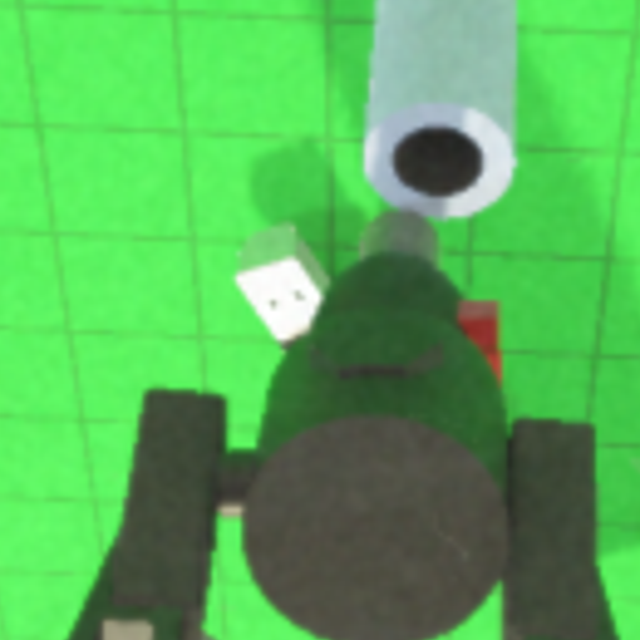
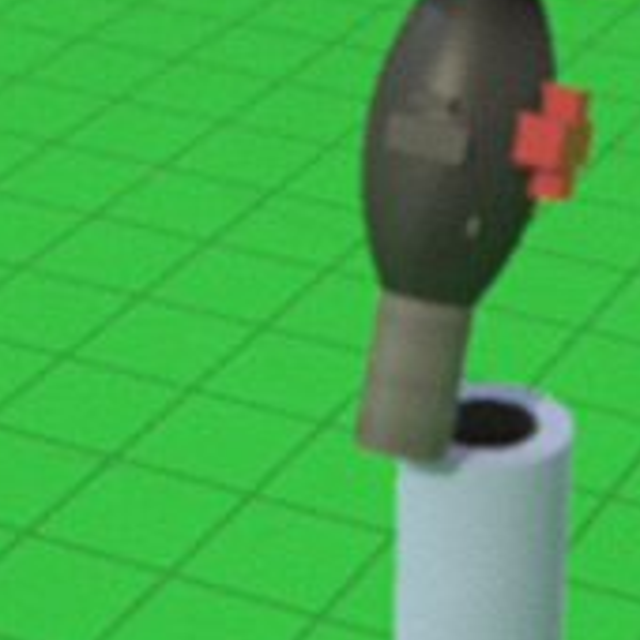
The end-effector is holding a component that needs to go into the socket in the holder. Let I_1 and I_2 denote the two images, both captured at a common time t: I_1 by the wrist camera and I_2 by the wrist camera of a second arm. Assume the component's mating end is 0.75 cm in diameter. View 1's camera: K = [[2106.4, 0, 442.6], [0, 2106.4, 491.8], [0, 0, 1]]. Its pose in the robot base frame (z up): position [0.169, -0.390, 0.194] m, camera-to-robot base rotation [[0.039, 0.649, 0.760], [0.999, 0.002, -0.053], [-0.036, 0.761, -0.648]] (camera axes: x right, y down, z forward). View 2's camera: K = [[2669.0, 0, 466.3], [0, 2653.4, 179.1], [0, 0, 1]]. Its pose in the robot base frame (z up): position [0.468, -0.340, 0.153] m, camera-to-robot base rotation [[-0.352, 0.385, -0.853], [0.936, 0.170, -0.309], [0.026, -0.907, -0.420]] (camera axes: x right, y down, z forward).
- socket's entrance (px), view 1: [438, 161]
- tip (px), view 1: [400, 244]
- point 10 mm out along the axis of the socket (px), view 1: [434, 236]
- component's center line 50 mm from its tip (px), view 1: [378, 494]
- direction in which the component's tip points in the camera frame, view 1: [0.01, -0.47, 0.88]
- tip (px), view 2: [398, 449]
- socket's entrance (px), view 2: [486, 423]
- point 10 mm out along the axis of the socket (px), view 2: [489, 311]
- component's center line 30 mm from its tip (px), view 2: [472, 65]
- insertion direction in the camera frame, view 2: [-0.03, 0.91, 0.42]
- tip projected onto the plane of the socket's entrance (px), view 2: [398, 466]
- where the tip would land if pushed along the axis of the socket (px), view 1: [401, 234]

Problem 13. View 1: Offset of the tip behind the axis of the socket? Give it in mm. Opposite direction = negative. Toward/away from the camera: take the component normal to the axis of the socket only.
9.2

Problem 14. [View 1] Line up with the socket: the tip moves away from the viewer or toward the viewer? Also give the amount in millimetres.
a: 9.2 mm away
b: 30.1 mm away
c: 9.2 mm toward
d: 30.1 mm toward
c

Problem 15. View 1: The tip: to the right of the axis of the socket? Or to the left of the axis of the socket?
left

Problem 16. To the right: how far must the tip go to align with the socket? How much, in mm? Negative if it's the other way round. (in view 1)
3.0

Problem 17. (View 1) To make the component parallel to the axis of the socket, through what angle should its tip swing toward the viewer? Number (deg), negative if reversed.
22

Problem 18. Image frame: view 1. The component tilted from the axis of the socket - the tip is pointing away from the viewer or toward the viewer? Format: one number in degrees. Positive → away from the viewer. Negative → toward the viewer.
22
